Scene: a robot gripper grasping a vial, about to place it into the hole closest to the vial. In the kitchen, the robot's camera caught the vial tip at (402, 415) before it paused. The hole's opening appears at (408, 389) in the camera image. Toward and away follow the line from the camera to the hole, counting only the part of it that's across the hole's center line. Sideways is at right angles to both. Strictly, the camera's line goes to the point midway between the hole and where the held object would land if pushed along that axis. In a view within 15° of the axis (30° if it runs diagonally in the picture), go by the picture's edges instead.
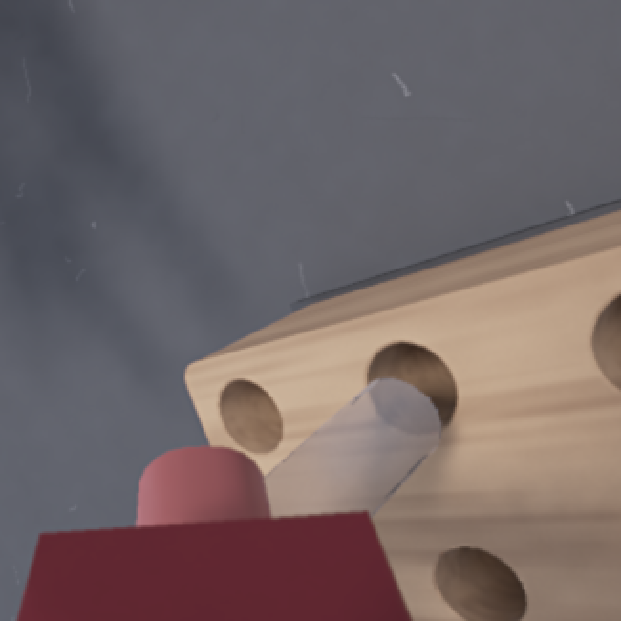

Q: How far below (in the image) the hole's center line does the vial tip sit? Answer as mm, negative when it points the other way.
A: +2.9
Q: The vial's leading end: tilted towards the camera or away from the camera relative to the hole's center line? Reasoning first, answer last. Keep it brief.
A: Leading end at (402, 415)
20 mm back along its center line: (336, 479)
If it were straight, that would be at (340, 464)
The difference has a component of 13.6 px away from the camera
At about 4.71 px/mm, that's 13.6 / 4.71 = 2.9 mm
Its back end leans asin(2.9 / 20) = 8° that way, so its leading end points towards the camera
=> Towards
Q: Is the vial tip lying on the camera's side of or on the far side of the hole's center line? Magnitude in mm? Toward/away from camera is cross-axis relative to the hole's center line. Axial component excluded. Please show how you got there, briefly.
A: Leading end at (402, 415), hole at (408, 389)
Gap along the axis ≈ 6.4 mm
Pushed straight in, it lands at (419, 402)
Its miss has a component of 0.7 px towards the camera
Scale that way ≈ 4.69 px/mm
Offset = 0.7 / 4.69 = 0.1 mm
=> Camera's side, 0.1 mm
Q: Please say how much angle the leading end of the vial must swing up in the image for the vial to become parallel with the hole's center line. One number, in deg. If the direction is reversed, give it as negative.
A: -4
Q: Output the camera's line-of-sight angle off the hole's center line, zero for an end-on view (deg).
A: 35 degrees
